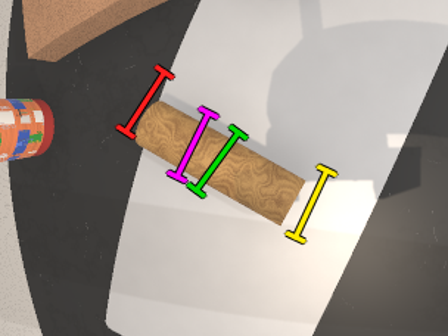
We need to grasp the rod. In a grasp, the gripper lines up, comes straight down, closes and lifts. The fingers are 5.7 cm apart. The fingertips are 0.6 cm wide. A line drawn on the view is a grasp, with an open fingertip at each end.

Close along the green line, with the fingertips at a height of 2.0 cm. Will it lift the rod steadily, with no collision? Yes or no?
Yes
